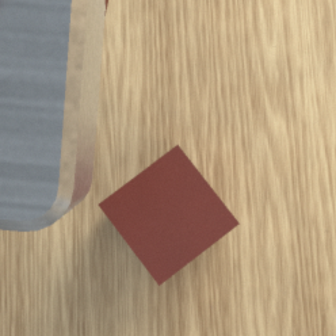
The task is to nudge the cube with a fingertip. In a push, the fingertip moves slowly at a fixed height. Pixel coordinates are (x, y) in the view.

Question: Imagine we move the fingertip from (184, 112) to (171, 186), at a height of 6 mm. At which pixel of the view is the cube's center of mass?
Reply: (166, 218)

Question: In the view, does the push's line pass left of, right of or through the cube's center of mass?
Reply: Through it

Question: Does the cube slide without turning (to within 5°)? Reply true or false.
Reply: true
